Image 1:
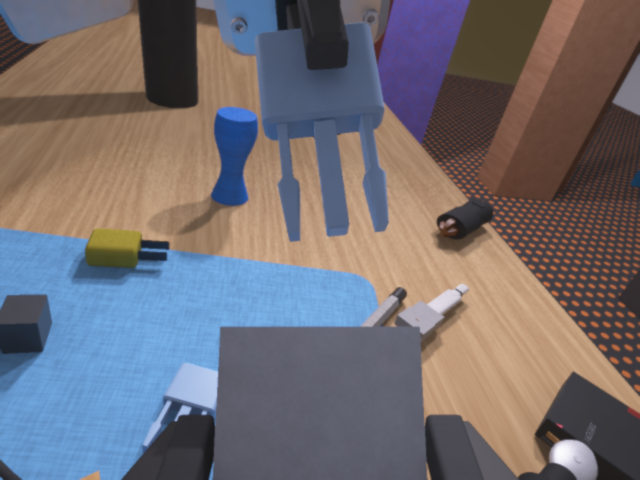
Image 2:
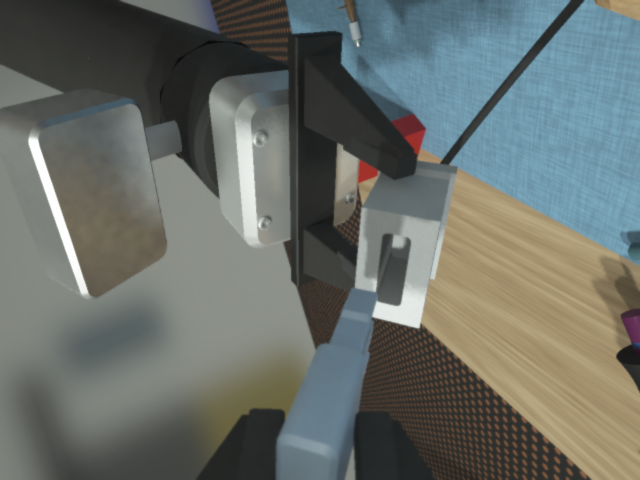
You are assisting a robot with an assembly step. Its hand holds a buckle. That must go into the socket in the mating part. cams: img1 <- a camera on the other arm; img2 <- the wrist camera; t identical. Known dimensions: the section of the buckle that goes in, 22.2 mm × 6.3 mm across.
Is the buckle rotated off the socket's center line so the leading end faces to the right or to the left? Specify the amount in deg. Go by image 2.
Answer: left, 2°

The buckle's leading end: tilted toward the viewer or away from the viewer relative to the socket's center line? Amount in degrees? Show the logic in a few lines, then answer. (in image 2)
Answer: If it were straight, the buckle would be seen about 44° from end-on
It's seen about 38° from end-on
Its rear end leans 44 - 38 = 6° toward the viewer, so its leading end points away from the viewer
=> away, 6°

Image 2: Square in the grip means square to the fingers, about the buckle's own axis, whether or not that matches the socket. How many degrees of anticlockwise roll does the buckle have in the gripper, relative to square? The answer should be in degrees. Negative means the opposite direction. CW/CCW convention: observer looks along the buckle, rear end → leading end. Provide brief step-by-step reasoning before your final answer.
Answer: Across its leading end, its midline runs from x=347, y=321 to x=373, y=327
Square in the fingers, that would run from x=347, y=322 to x=373, y=326
So it's rolled about 2° clockwise
=> -2

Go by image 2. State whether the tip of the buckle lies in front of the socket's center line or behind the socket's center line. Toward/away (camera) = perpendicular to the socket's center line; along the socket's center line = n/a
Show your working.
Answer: Image 2: leading end at x=360, y=324, socket at x=392, y=271
Image 1: leading end at x=338, y=232, socket at x=320, y=328
Let g be the gap along the axis, d the offset away from image 2's camera, and s the offset to the right in image 2
s ≈ -3.0 mm
In image 2 it looks 14.7 mm out along the axis: 0.6 g + 0.8 d + 0.02 s = 14.7
In image 1 it looks 19.1 mm out along the axis: 1.0 g + 0.01 d - 0.03 s = 19.1
Solving: g = 19.0 mm, d = 4.2 mm
=> behind

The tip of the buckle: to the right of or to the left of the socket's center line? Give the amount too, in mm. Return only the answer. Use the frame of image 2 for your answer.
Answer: left, 3.0 mm

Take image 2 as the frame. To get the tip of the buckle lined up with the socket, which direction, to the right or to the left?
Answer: right
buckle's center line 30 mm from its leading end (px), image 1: x=320, y=102
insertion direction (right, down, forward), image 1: [0.00, 0.97, -0.23]
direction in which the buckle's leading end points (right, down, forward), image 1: [0.11, 0.95, -0.27]
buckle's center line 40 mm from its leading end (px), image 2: x=314, y=464
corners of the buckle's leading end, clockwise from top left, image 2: x=351, y=287, x=378, y=292, x=368, y=358, x=344, y=353
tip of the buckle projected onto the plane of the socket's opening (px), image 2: x=377, y=279
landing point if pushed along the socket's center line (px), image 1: x=338, y=327
